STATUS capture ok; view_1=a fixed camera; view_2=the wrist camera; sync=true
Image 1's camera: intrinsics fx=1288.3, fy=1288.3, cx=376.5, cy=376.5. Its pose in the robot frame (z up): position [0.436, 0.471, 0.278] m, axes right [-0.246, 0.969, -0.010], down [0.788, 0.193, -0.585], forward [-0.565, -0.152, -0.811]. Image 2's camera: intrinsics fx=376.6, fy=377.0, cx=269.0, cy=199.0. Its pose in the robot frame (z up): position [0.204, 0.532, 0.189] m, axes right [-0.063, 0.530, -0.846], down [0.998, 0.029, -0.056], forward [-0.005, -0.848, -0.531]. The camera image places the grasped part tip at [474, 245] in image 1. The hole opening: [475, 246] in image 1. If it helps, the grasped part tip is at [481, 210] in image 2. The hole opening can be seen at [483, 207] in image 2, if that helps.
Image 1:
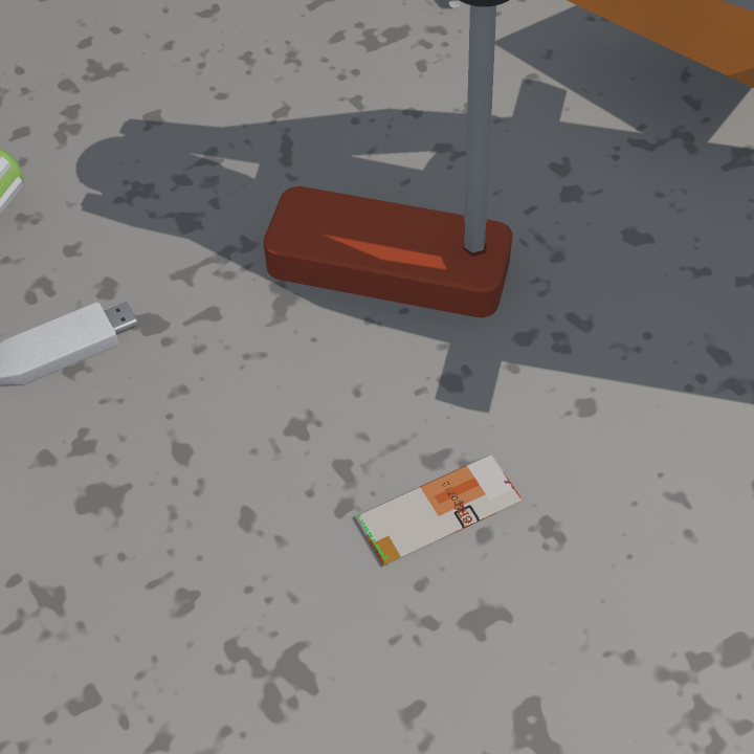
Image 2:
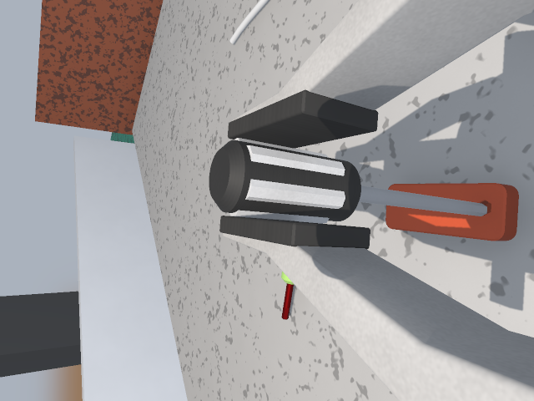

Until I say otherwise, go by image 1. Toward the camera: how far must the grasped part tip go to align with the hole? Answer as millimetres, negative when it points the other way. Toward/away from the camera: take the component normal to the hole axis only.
-1.2

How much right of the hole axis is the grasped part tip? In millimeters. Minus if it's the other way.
-0.2

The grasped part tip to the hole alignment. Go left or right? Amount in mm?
Right, 0.2 mm

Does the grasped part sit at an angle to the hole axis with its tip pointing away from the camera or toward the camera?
Toward

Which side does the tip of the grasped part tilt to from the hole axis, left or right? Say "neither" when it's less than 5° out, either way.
neither

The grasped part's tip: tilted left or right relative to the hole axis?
Right
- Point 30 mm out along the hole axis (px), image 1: [481, 168]
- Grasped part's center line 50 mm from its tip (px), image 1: [479, 102]
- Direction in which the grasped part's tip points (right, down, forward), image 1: [0.03, 0.62, 0.79]
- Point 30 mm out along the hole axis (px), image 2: [445, 204]
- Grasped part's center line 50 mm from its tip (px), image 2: [408, 200]
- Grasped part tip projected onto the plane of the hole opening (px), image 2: [483, 210]
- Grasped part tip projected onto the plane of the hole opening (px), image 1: [474, 249]
